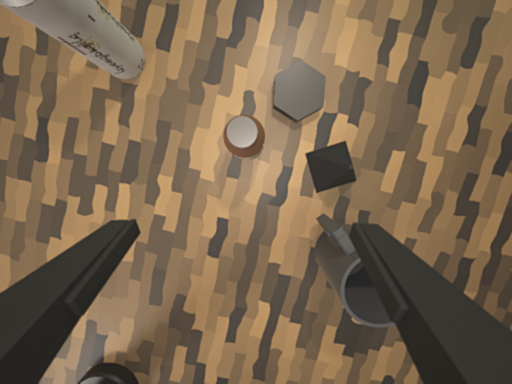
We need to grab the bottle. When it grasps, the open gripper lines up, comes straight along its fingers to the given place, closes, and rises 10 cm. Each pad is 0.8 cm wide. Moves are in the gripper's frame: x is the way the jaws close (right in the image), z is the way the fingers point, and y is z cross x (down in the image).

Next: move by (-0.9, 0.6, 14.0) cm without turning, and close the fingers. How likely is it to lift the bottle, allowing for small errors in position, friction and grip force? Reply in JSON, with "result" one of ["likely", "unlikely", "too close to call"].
{"result": "too close to call"}

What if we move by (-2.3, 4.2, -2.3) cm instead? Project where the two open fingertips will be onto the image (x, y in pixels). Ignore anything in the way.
(90, 330) and (294, 335)

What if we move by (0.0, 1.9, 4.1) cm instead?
(177, 207) and (320, 209)

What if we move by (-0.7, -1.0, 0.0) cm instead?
(114, 207) and (337, 210)

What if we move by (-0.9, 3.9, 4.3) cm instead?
(170, 228) and (302, 230)
